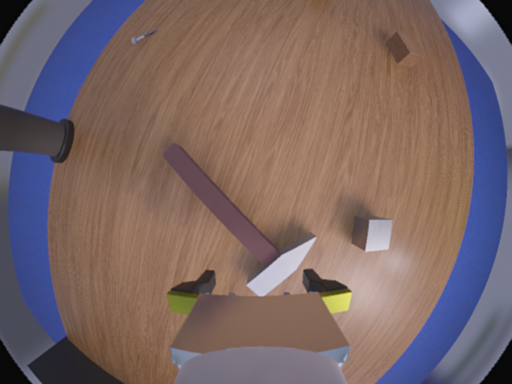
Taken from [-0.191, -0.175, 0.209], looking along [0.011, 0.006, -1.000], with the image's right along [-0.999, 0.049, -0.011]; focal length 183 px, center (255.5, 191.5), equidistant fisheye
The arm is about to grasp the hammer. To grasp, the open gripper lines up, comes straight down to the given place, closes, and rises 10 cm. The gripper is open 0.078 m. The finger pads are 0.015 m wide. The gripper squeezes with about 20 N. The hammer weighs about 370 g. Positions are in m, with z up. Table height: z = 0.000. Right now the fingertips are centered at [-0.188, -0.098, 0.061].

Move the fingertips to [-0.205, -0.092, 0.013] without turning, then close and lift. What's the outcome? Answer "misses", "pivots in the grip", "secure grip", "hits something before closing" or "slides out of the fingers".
secure grip

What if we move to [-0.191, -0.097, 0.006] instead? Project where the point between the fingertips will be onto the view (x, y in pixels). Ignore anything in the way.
[261, 257]
